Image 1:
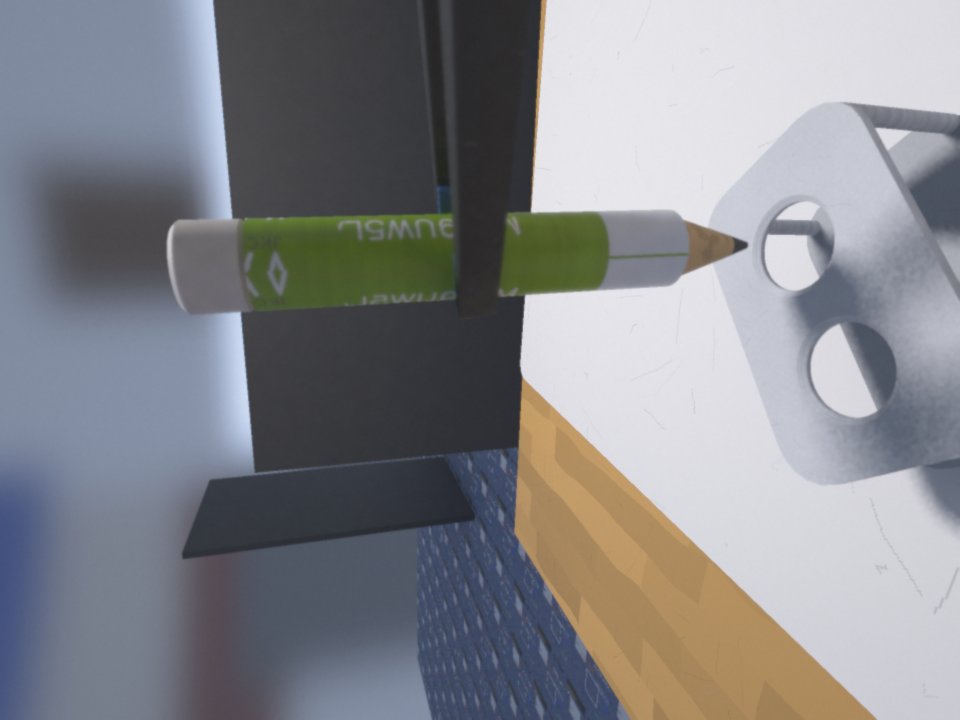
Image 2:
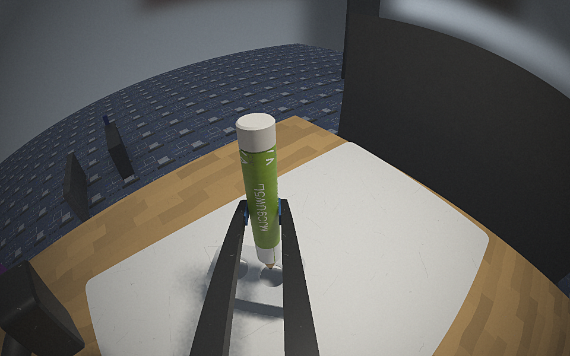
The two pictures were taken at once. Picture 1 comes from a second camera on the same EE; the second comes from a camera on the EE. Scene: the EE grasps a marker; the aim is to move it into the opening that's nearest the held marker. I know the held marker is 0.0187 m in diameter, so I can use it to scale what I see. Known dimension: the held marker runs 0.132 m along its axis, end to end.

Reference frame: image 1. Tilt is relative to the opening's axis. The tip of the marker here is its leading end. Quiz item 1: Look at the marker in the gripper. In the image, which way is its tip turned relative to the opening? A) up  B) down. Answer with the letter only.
A
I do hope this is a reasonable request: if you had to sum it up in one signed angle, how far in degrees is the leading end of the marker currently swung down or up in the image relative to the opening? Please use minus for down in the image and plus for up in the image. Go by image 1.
+3°
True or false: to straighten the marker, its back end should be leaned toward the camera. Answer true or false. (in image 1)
true
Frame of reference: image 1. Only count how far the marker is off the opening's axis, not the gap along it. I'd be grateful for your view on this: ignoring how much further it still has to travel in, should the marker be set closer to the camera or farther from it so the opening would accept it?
farther
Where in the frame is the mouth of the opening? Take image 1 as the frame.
(790, 246)
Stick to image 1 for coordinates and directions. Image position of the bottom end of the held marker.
(745, 245)
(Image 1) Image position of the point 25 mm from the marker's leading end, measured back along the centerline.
(659, 248)
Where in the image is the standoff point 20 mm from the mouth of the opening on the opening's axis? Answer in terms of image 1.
(728, 245)
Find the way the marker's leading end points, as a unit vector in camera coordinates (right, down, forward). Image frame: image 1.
[0.97, -0.09, 0.23]
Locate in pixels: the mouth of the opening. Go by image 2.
(272, 275)
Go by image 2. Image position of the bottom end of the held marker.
(270, 268)
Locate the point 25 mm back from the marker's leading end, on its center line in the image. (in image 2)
(268, 252)
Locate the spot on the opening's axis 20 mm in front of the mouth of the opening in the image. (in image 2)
(271, 265)
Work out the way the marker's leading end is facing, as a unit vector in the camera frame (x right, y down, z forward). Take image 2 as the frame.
[0.01, 0.76, 0.65]
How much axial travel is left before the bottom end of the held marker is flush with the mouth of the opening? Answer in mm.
15.8 mm
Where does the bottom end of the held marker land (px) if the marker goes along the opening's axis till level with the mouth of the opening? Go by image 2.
(271, 276)
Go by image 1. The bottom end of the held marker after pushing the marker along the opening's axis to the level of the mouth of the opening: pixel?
(794, 245)
